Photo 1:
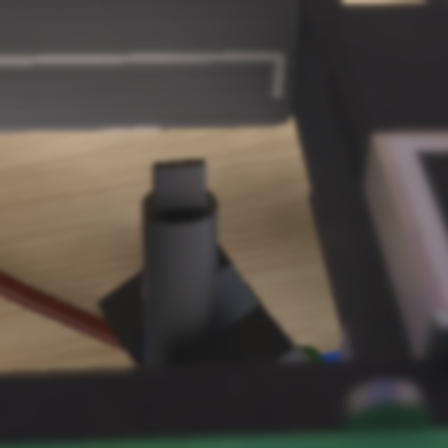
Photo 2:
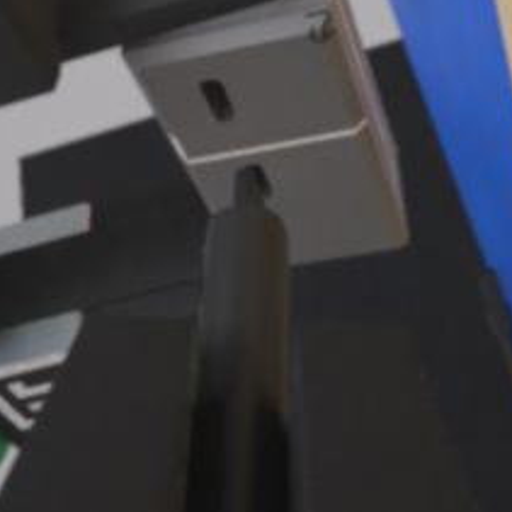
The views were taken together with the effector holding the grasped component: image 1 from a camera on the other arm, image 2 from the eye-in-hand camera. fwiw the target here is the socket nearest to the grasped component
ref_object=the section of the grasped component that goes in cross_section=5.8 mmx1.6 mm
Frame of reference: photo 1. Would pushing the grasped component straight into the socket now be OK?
No. Tilt the grasped component's tail end 2.1 deg left, pivoting on its leading end. Turn it 2.6 deg counterclockwise, as seen from its tail end. Shift the grasped component 1.4 mm right and 3.2 mm towards the camera. Then push it straight in.
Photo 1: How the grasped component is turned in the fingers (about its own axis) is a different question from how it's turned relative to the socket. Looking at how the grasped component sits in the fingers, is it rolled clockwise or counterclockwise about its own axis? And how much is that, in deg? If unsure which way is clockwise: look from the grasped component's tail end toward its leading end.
Counterclockwise, 16.1 deg
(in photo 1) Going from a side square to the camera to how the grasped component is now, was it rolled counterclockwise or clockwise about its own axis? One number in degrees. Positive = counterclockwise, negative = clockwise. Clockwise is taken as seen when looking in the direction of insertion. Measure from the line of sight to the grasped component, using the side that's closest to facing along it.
-7.2
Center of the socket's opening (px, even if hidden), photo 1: (196, 93)
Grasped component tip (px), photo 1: (179, 163)
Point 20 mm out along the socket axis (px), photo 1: (189, 254)
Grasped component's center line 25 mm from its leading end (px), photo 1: (180, 346)
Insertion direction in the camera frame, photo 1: [0.03, -0.92, -0.40]
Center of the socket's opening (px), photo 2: (218, 101)
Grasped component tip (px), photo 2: (250, 187)
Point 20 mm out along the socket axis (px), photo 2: (207, 275)
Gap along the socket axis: 10.7 mm
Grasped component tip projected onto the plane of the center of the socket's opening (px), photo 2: (252, 101)
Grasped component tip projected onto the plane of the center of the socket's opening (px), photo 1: (182, 75)
